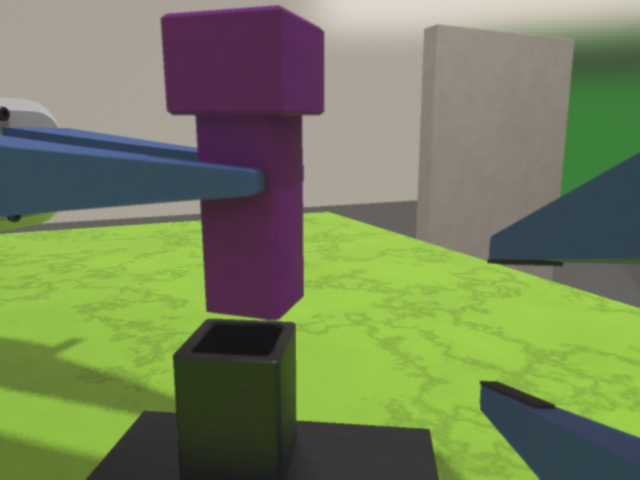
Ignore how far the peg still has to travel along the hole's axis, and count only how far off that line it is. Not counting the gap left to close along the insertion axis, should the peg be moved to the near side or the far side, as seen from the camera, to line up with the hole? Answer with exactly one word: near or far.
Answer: far

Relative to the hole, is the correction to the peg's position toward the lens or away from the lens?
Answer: Away from the lens

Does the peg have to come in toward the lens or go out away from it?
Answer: out

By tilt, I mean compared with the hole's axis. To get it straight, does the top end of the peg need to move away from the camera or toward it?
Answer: Away

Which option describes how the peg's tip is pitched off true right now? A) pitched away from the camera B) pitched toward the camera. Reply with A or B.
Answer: A

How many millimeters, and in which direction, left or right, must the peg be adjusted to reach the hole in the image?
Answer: 5.1 mm, left

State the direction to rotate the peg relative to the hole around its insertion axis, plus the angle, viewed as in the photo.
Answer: counterclockwise, 12°

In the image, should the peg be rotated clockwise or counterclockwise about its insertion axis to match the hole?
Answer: counterclockwise

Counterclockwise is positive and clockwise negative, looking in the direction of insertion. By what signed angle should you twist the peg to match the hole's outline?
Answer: +12°
